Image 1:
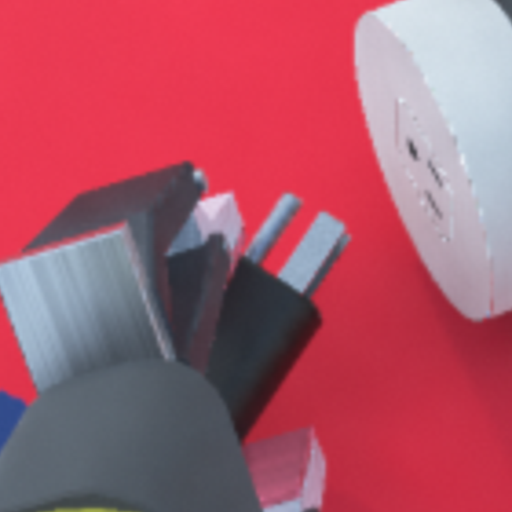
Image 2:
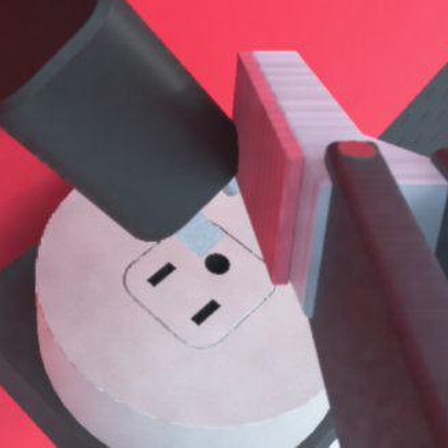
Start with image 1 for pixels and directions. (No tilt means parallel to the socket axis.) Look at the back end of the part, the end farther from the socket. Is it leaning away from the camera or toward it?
Away
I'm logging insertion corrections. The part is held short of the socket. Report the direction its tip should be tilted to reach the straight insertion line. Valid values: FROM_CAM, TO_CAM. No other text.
FROM_CAM
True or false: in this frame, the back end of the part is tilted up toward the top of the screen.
False
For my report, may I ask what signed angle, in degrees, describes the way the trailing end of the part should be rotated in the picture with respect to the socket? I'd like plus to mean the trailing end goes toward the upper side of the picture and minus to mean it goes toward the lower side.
+34.5°
